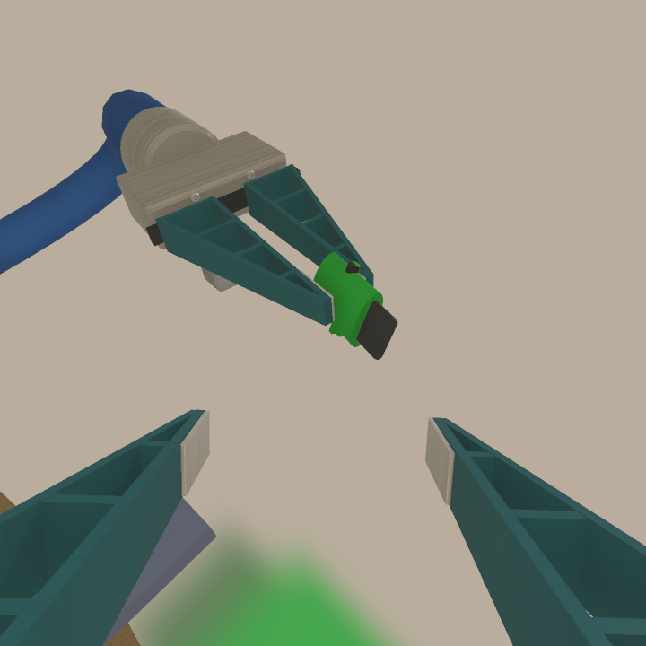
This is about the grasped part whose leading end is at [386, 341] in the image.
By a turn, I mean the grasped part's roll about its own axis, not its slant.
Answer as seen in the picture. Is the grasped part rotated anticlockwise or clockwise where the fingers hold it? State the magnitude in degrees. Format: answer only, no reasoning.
24.6° clockwise

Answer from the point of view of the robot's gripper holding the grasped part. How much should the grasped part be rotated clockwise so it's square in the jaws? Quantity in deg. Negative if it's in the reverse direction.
24.6
